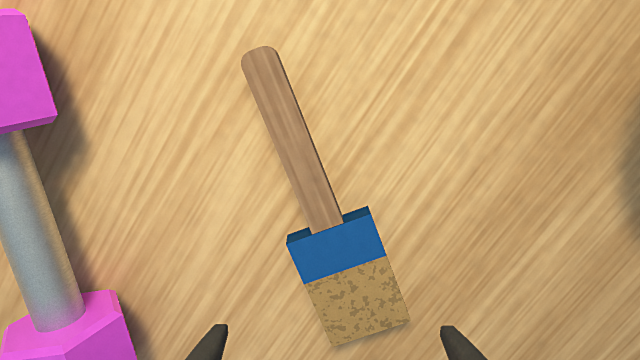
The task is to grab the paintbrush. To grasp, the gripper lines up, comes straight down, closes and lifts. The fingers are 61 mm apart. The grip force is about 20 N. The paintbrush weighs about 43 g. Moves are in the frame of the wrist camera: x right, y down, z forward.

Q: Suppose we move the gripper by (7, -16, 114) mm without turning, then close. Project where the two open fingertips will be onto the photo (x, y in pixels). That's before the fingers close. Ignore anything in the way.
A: (284, 229) and (395, 230)

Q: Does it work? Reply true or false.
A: true

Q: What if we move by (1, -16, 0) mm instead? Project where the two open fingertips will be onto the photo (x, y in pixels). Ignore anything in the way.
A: (230, 275) and (442, 277)

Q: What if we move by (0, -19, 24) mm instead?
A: (242, 250) and (421, 252)

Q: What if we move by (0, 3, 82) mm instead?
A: (264, 276) and (392, 277)

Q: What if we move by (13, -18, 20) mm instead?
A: (280, 255) and (463, 256)

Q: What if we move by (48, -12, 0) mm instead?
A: (396, 286) and (607, 288)

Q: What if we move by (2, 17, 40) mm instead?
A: (255, 338) and (416, 339)
